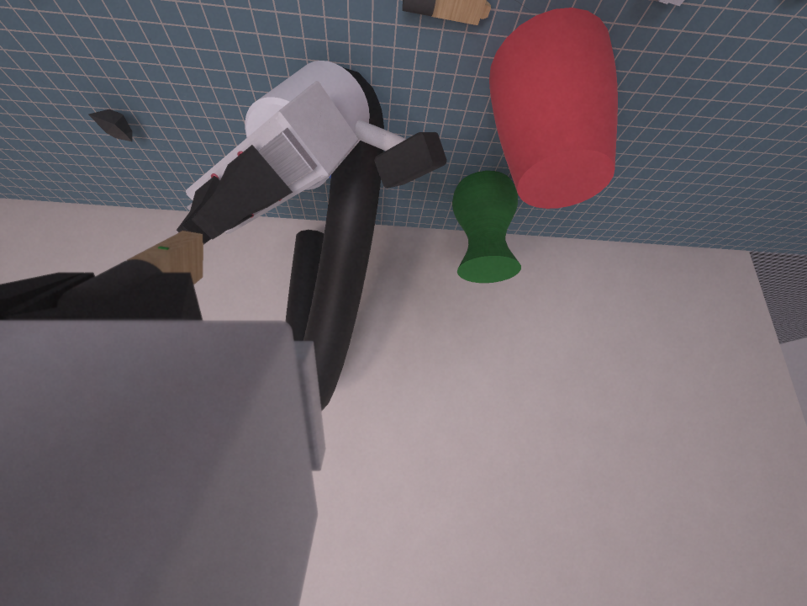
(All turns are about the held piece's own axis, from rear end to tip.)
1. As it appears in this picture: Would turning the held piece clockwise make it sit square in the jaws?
No
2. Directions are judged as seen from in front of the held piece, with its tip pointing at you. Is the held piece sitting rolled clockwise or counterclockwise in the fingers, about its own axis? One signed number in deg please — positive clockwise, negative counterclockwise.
-11.1
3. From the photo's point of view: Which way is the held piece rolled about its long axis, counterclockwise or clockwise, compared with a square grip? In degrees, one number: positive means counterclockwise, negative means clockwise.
-11.1
